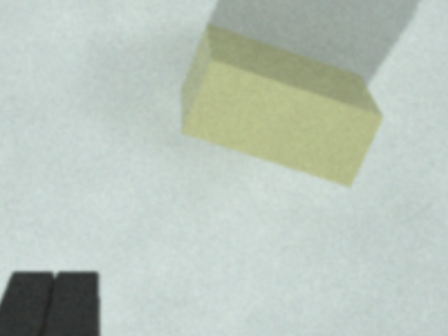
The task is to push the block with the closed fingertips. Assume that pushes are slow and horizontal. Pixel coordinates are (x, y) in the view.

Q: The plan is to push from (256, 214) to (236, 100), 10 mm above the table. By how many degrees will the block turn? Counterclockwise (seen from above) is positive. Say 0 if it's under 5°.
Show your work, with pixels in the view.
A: In the view, it goes mostly up.
The center of mass is at (276, 102). Projected to the push's height, it's at (273, 95).
The push's line passes left of the center of mass.
Pushing up, left of the center of mass, turns it clockwise.
Answer: -23
